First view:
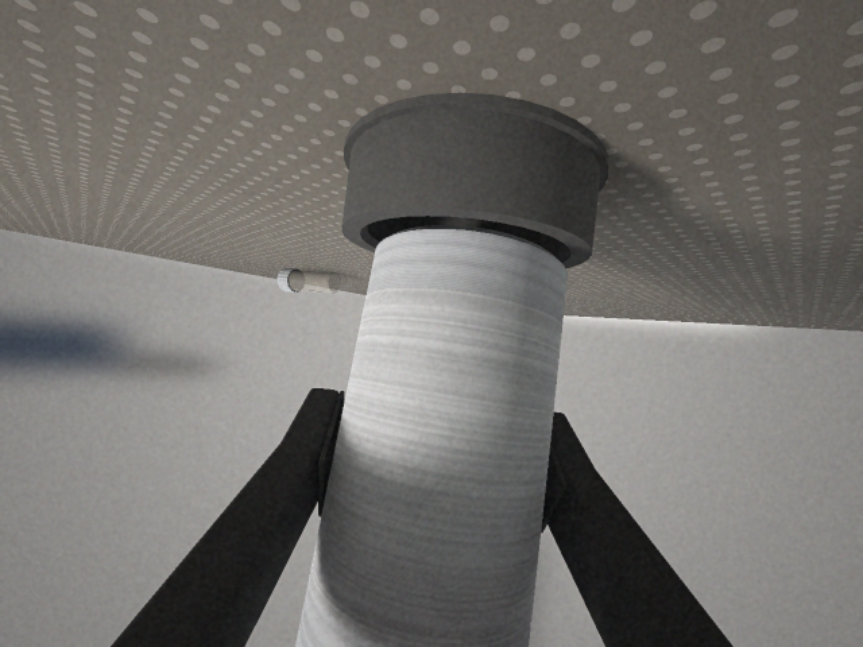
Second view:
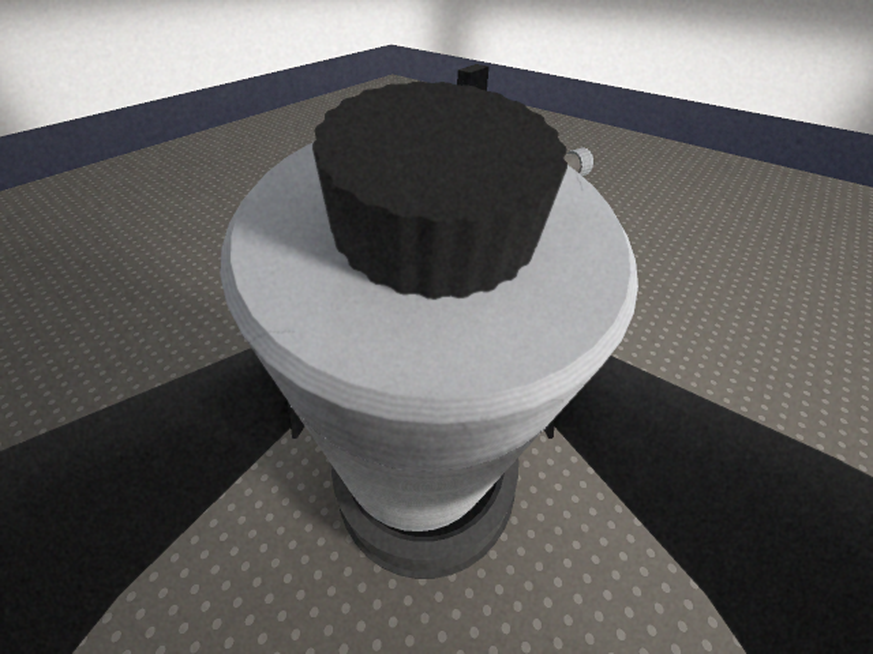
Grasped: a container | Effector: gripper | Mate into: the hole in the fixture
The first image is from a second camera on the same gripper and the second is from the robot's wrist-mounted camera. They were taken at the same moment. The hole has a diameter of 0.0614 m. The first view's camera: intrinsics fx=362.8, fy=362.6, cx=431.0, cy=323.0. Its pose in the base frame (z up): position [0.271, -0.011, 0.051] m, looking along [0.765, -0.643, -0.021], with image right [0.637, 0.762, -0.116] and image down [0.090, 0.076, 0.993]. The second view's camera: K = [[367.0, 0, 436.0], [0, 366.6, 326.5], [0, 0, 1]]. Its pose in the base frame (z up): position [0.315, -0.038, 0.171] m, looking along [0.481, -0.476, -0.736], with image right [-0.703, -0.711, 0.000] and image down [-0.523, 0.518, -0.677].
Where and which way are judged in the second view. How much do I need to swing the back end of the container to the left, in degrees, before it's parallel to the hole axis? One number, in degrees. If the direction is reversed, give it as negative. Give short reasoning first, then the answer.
Leading end at (418, 447)
50 mm back along its center line: (422, 397)
If it were straight, that would be at (412, 376)
The difference has a component of 8.1 px to the right
At about 3.36 px/mm, that's 8.1 / 3.36 = 2.4 mm
Its back end leans asin(2.4 / 50) = 3° that way, so its leading end points to the left
Answer: 3
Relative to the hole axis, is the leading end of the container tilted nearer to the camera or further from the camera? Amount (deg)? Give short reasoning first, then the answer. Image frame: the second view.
Leading end at (418, 447)
50 mm back along its center line: (422, 397)
If it were straight, that would be at (412, 376)
The difference has a component of 21.2 px nearer to the camera
At about 2.83 px/mm, that's 21.2 / 2.83 = 7.5 mm
Its back end leans asin(7.5 / 50) = 9° that way, so its leading end points further from the camera
Answer: 9 deg further
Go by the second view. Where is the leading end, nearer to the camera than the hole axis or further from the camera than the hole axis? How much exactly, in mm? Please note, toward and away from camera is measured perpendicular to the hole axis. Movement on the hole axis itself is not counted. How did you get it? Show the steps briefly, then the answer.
The second view: leading end at (418, 447), hole at (425, 452)
The first view: leading end at (469, 265), hole at (462, 250)
Let g be the gap along the axis, d the offset away from the second view's camera, and s the offset to the right in the second view
s ≈ -2.6 mm
In the second view it looks 2.2 mm out along the axis: 0.4 g + 0.92 d + 0.02 s = 2.2
In the first view it looks 4.6 mm out along the axis: 0.97 g + 0.23 d - 0.01 s = 4.6
Solving: g = 4.6 mm, d = 0.4 mm
Answer: 0.4 mm further
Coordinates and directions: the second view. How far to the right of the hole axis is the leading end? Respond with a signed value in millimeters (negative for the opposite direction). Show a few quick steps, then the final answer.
Leading end at (418, 447), hole at (425, 452)
Gap along the axis ≈ 4.6 mm
Pushed straight in, it lands at (419, 452)
Its miss has a component of 6.4 px to the left
Scale that way ≈ 2.42 px/mm
Offset = 6.4 / 2.42 = 2.6 mm
Answer: -2.6
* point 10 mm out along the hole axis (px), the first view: (459, 281)
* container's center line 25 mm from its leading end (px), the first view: (457, 341)
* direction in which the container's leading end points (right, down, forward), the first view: [0.16, -0.97, 0.17]
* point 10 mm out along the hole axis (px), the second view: (425, 441)
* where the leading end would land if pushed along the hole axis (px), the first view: (470, 251)
